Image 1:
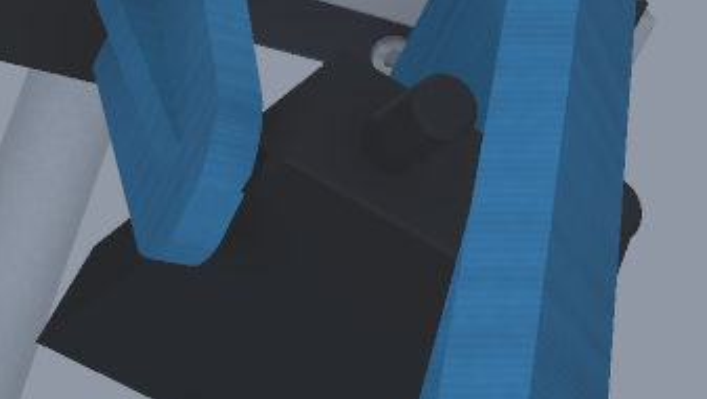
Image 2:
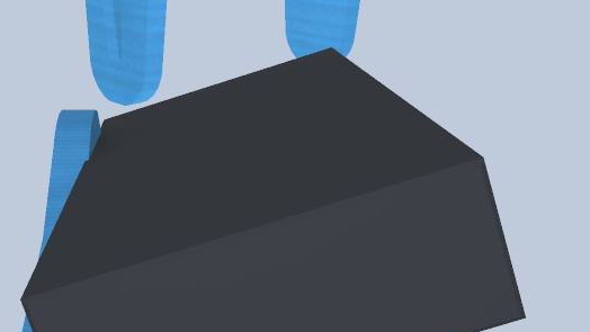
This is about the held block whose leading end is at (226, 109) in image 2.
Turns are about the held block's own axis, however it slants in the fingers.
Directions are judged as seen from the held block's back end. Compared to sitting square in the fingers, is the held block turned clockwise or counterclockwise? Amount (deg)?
counterclockwise, 18°
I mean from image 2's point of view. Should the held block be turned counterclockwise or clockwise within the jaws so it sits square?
clockwise
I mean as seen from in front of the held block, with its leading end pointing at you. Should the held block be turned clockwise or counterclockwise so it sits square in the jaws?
counterclockwise
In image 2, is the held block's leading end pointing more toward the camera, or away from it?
away
